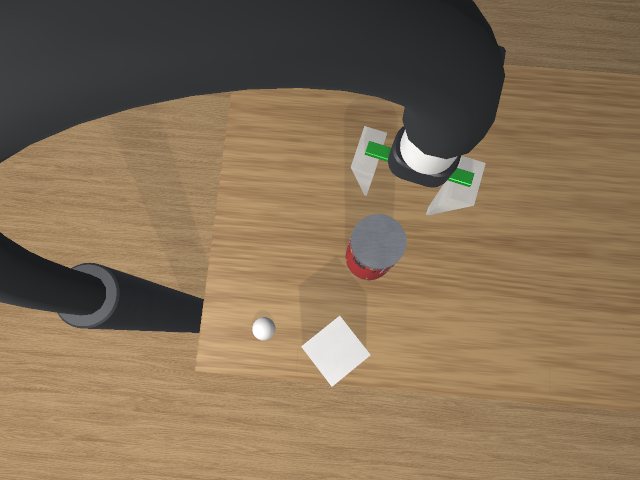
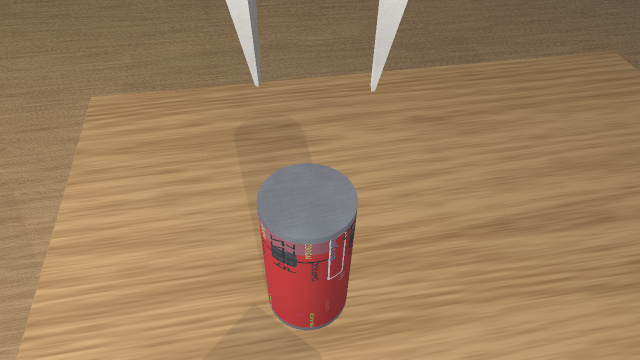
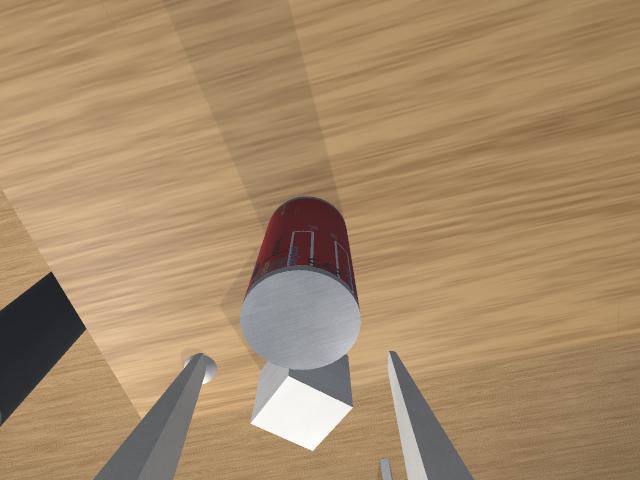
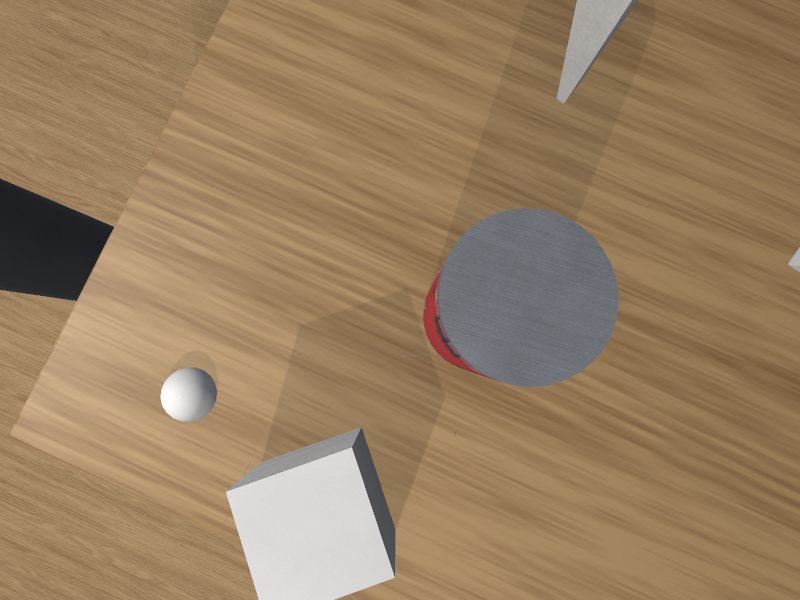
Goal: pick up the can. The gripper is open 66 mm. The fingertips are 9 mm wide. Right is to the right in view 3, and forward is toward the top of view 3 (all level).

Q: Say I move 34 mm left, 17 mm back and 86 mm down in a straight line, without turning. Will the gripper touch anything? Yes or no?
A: Yes
